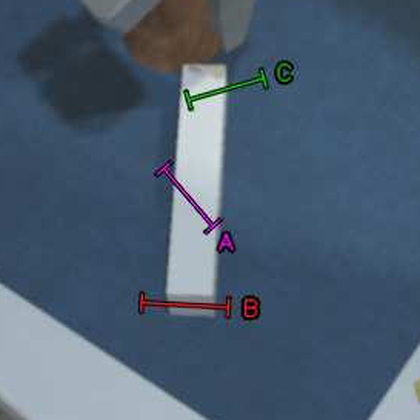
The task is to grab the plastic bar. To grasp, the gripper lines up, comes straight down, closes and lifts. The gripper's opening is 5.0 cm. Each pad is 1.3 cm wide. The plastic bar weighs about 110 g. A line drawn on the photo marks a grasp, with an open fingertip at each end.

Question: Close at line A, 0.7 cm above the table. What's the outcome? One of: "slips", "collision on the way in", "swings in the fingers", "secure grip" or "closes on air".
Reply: collision on the way in
